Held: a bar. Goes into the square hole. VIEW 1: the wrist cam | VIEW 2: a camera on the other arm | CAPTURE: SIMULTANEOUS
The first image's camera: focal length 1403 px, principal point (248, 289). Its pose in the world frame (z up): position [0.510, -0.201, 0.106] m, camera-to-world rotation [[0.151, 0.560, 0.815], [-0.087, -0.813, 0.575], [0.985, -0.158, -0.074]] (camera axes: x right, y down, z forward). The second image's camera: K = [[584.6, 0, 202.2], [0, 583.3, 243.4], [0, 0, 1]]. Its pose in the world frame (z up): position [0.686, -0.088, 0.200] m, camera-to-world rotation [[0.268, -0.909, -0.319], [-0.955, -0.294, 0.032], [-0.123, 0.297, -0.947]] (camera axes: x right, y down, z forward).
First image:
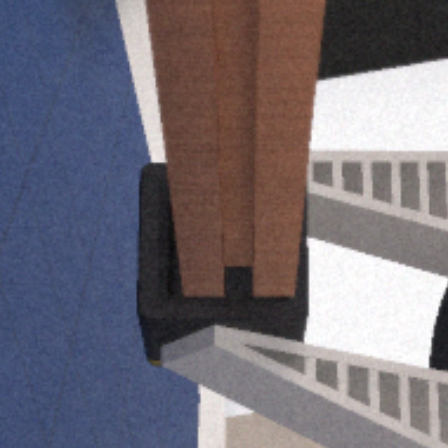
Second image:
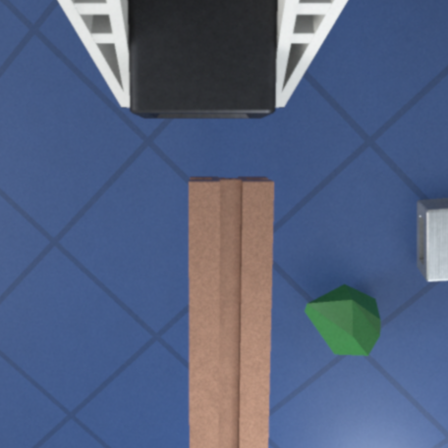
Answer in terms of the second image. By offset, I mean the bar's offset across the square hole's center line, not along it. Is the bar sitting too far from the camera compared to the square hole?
No

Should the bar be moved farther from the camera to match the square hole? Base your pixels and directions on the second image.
Yes

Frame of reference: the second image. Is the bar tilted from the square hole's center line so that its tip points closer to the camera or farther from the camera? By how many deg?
0°

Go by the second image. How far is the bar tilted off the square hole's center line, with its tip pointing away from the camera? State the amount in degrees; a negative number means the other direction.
0

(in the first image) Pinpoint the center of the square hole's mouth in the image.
(223, 239)

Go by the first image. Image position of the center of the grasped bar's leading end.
(239, 244)

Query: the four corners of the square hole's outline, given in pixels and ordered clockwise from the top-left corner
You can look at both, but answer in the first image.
(168, 188), (277, 188), (279, 292), (167, 292)

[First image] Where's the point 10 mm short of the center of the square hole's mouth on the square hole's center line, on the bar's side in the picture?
(222, 214)

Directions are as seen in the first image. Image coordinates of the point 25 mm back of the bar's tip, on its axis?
(238, 170)

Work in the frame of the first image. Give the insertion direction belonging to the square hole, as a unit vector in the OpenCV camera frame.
[-0.01, 0.32, 0.95]

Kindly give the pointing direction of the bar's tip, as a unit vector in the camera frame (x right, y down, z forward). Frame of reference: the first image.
[0.00, 0.32, 0.95]

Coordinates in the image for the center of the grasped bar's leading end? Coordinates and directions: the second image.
(229, 178)

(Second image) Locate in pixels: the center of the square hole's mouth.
(202, 116)

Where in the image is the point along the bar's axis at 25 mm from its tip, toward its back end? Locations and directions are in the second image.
(228, 307)

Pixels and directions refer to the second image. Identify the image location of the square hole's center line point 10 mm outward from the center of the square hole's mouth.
(202, 169)

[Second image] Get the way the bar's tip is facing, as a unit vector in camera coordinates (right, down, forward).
[0.00, -0.98, -0.18]

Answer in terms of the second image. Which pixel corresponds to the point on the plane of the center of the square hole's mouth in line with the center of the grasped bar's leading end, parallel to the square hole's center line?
(229, 115)

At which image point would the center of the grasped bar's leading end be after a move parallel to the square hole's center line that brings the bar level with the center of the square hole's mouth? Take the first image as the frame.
(238, 272)

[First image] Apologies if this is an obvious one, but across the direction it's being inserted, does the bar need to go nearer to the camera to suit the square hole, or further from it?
further
